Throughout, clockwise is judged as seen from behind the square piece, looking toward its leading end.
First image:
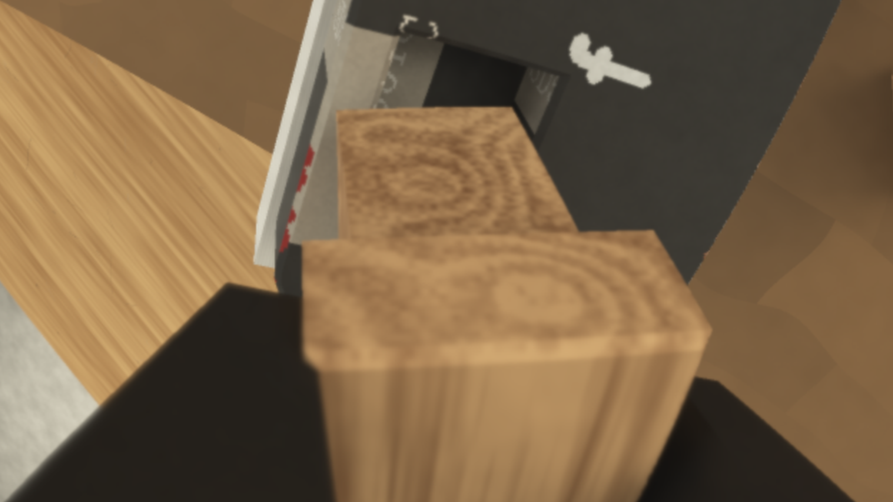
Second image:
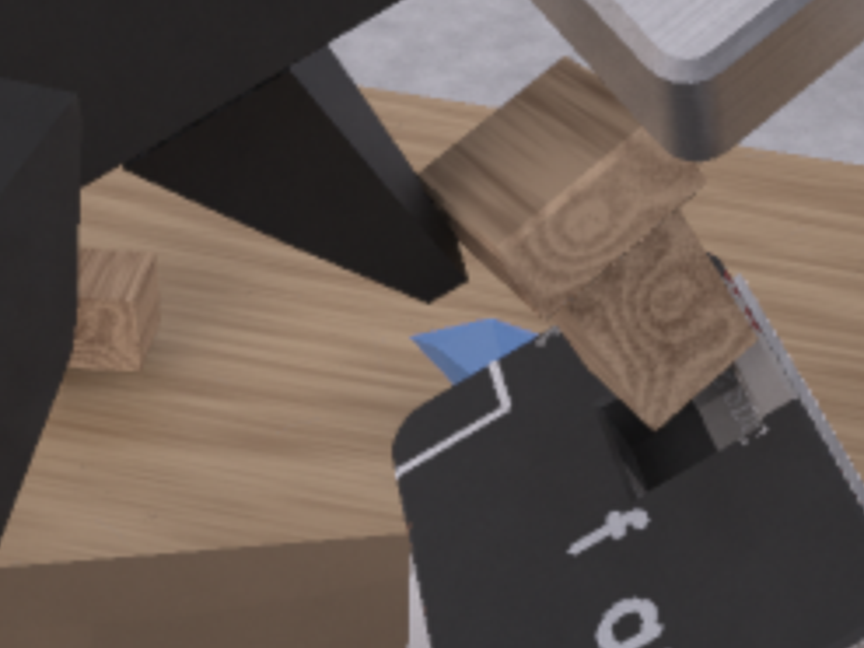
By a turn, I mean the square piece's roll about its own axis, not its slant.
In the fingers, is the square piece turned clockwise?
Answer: No
